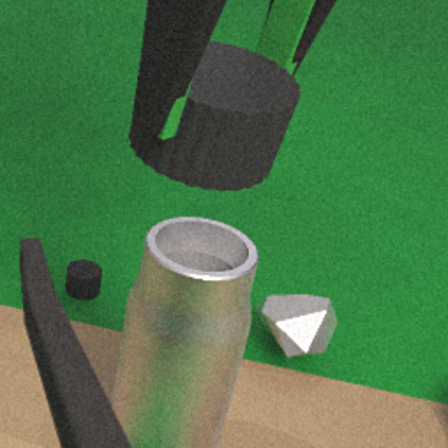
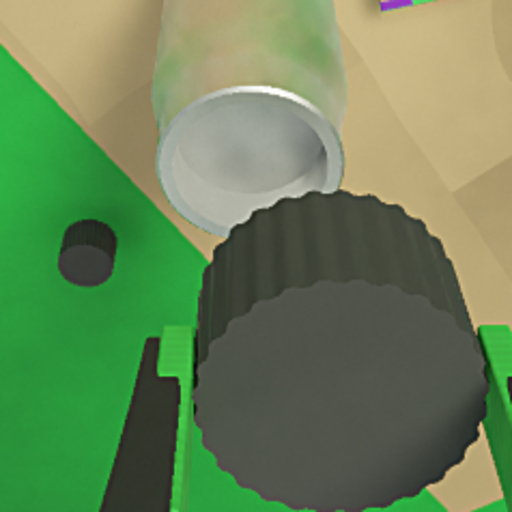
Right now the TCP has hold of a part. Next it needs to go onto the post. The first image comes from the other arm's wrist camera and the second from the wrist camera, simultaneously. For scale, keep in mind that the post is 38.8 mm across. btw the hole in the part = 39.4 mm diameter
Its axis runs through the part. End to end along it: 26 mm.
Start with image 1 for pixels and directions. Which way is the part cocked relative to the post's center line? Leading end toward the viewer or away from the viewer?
away
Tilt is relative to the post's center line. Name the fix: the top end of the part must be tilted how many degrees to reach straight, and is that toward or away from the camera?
4 degrees away from the camera
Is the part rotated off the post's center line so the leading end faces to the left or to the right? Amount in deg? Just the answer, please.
6 degrees left
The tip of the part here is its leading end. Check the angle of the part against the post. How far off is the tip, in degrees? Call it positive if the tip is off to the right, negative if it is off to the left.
-6°
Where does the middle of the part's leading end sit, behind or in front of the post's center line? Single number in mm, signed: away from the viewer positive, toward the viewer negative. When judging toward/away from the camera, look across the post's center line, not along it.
-11.2
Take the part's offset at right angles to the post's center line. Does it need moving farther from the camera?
Yes.
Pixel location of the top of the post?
x=201, y=245
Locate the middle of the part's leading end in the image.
x=199, y=149
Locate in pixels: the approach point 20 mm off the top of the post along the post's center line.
x=211, y=195
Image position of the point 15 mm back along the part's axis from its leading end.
x=212, y=106
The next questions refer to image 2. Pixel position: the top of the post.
x=250, y=169
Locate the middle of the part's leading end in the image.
x=327, y=302
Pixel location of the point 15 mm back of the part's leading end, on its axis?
x=334, y=357
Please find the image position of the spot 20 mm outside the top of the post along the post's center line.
x=251, y=230
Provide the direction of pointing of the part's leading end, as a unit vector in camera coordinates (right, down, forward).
[0.00, -0.43, 0.90]
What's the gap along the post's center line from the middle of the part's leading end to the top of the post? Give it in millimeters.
41.1 mm
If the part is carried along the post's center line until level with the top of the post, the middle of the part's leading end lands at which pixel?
x=313, y=164
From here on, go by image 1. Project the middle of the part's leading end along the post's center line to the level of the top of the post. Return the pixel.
x=178, y=258
